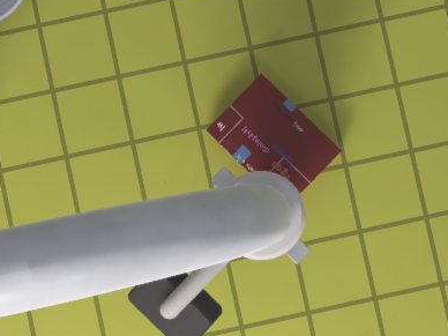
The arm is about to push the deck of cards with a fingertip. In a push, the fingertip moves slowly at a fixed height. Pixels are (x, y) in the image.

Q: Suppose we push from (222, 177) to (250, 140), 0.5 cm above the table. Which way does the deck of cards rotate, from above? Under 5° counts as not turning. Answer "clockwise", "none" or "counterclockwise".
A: clockwise
